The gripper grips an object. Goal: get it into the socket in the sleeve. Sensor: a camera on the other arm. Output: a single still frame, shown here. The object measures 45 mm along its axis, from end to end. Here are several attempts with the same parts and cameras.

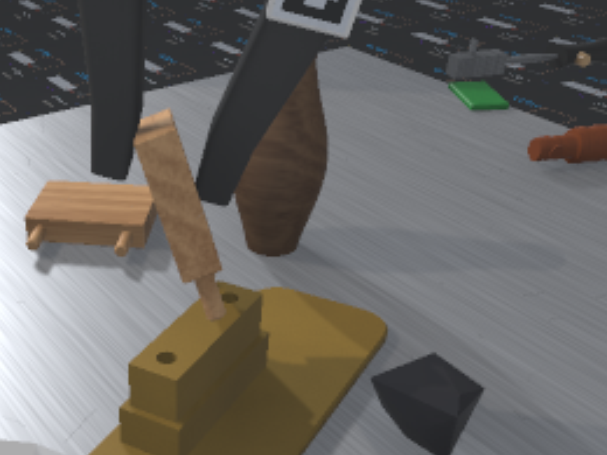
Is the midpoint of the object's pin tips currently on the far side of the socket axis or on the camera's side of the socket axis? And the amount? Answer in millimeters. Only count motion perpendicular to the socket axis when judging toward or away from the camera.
6 mm to the far side
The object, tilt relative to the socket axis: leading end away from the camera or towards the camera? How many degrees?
13 deg towards
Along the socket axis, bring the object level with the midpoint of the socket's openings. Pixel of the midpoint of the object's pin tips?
(211, 313)

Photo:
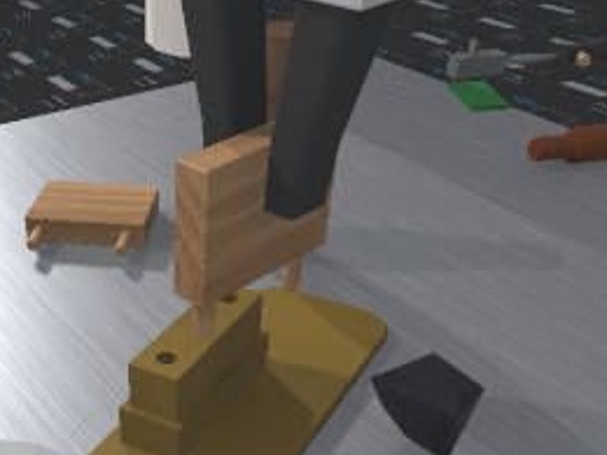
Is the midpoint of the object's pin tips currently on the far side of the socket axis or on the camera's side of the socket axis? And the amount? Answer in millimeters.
3 mm to the far side
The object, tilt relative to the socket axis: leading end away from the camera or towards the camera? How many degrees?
0 deg
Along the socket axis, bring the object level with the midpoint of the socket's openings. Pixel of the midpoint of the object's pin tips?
(248, 322)

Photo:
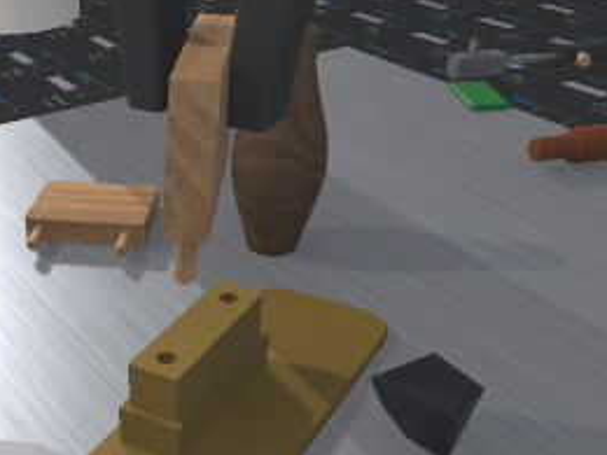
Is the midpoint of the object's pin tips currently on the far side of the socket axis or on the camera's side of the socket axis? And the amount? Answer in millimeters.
3 mm to the camera's side
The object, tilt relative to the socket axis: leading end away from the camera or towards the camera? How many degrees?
0 deg
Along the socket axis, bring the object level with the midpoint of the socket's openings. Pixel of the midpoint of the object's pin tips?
(191, 333)
